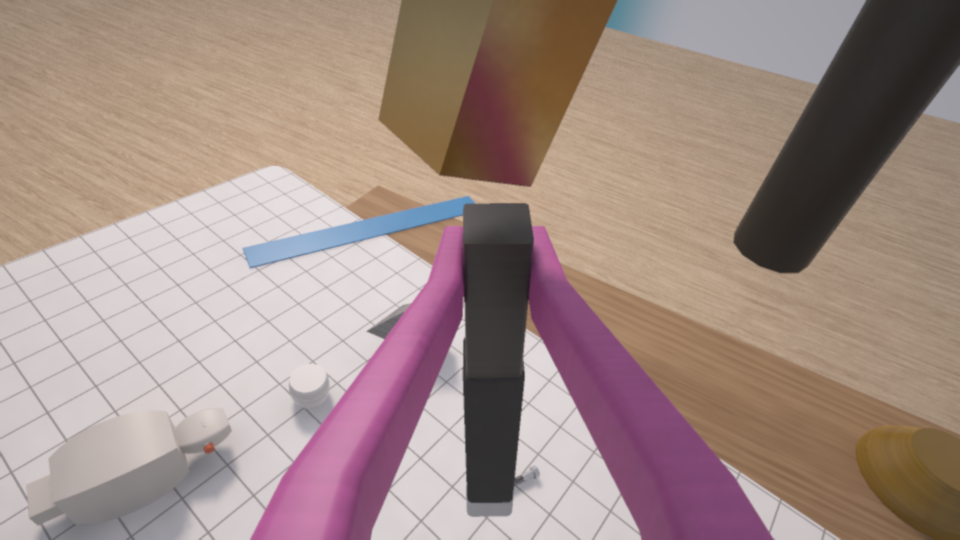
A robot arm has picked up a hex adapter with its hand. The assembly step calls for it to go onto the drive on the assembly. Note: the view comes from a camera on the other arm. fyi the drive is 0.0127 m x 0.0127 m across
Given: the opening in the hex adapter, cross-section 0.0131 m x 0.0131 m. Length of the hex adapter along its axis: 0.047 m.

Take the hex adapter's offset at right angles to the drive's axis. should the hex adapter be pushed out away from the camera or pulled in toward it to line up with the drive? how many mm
pulled in toward the camera, 2.4 mm

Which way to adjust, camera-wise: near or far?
Near.

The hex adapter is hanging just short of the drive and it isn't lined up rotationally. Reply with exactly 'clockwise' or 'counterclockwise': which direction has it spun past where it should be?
counterclockwise

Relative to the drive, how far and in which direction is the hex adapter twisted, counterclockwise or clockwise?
It's twisted 13.7° counterclockwise.

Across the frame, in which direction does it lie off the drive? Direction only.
left

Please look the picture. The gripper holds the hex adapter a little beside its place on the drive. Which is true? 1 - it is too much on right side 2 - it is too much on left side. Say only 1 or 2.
2

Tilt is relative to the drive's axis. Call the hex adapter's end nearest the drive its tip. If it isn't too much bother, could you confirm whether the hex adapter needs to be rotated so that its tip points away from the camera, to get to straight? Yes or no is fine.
No

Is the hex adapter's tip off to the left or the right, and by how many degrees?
The left, 17.7°

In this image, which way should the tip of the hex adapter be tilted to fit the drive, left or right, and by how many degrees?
Right, 17.7 degrees
